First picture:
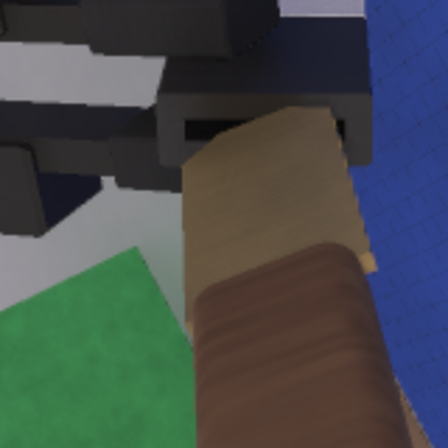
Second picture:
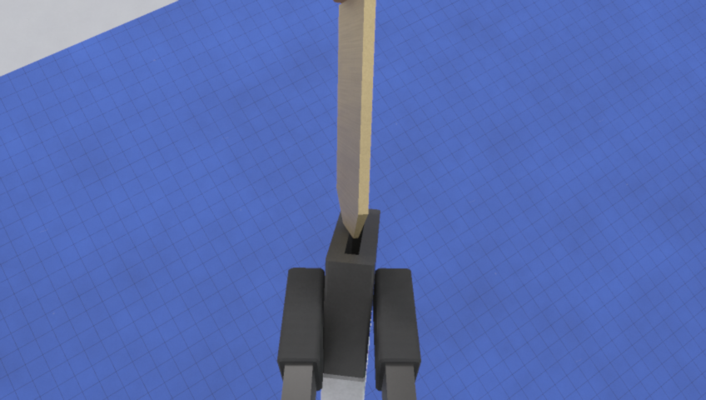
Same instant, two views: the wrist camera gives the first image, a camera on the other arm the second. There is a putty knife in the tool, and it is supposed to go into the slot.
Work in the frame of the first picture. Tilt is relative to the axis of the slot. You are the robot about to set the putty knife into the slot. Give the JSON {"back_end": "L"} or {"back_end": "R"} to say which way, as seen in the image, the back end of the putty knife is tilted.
{"back_end": "R"}

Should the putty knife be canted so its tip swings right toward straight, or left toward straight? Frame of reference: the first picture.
Right

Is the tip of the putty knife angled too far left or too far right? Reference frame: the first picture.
Too far left

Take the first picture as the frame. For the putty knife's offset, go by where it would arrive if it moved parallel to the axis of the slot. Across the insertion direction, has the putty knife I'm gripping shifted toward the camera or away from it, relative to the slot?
It has shifted toward the camera.

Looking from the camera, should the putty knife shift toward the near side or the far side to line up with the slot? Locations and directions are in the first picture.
Far side

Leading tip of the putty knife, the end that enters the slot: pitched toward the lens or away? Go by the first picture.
Away

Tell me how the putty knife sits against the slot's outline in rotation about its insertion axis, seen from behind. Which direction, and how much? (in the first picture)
Counterclockwise, 20 degrees

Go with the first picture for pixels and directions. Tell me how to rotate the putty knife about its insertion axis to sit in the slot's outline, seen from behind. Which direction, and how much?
Clockwise, 20 degrees

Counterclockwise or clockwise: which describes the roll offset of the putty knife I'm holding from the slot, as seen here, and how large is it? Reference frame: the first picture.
Counterclockwise, 20°.

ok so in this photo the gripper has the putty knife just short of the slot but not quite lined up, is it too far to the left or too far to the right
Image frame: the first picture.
too far to the left
